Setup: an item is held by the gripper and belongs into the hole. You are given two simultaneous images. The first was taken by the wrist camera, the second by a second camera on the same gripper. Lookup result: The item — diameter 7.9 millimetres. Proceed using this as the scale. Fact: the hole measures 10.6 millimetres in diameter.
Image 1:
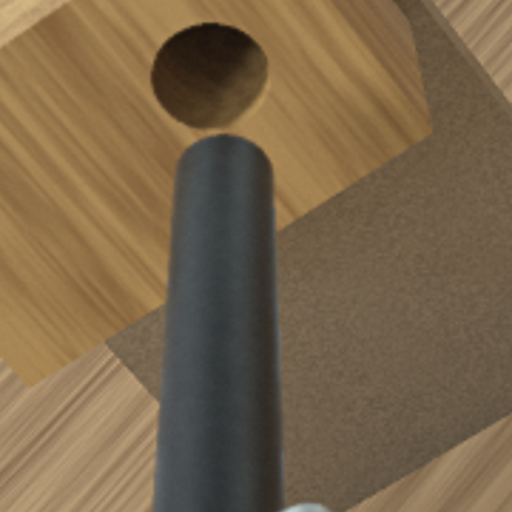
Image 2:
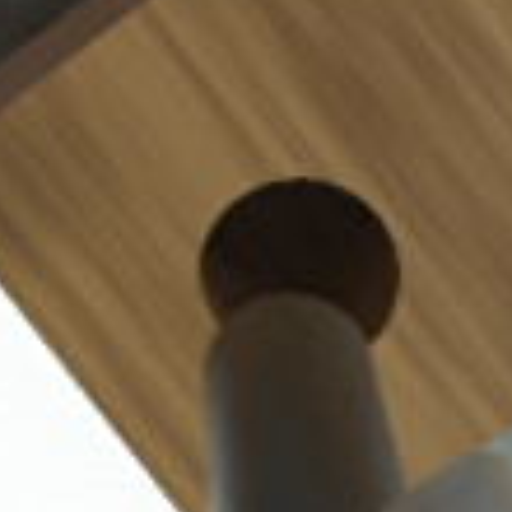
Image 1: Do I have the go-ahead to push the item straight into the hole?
Not yet. Move the item 1.2 mm left. Then push it straight in.
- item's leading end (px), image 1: [224, 178]
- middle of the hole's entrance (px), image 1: [210, 77]
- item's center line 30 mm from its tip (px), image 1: [220, 419]
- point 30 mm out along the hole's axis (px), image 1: [207, 265]
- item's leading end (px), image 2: [288, 377]
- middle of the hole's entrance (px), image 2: [298, 277]
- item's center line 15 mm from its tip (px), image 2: [303, 469]
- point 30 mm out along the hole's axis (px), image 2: [326, 434]
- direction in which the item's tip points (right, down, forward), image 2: [0.00, -0.21, 0.98]
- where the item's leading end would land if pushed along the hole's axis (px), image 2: [275, 287]
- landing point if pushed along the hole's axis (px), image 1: [224, 72]
